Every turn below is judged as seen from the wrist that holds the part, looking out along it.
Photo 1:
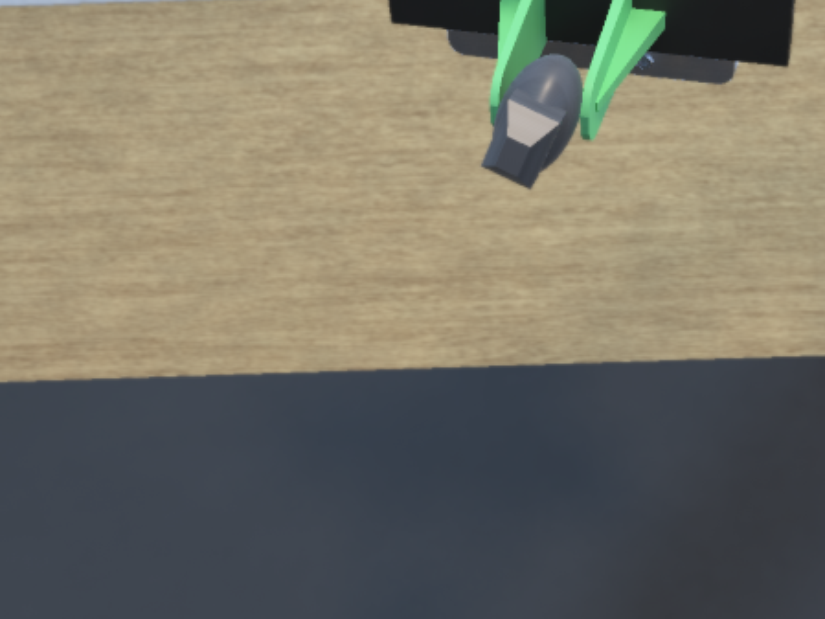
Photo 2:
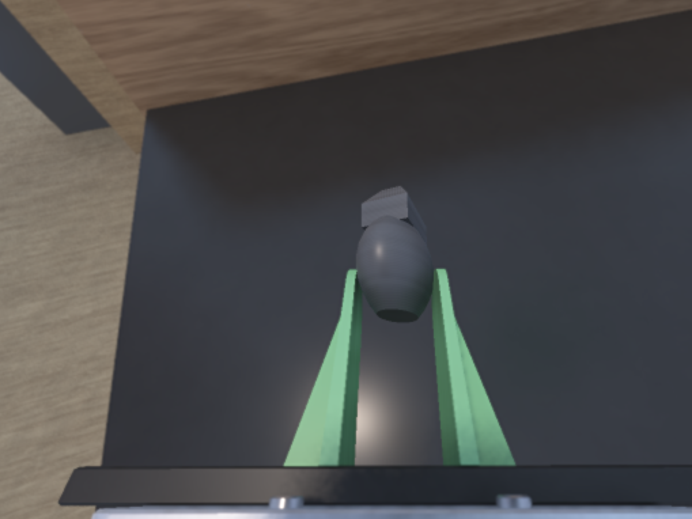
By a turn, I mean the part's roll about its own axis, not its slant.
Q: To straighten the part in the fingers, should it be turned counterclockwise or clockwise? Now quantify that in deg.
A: clockwise, 20 degrees

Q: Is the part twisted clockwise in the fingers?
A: no
